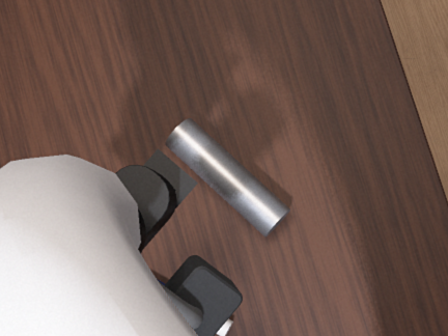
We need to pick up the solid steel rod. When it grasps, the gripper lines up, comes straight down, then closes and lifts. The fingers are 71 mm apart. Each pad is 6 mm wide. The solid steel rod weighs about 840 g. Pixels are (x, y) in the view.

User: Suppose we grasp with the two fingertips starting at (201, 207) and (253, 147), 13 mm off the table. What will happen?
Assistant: It's held firmly, and lifts cleanly.
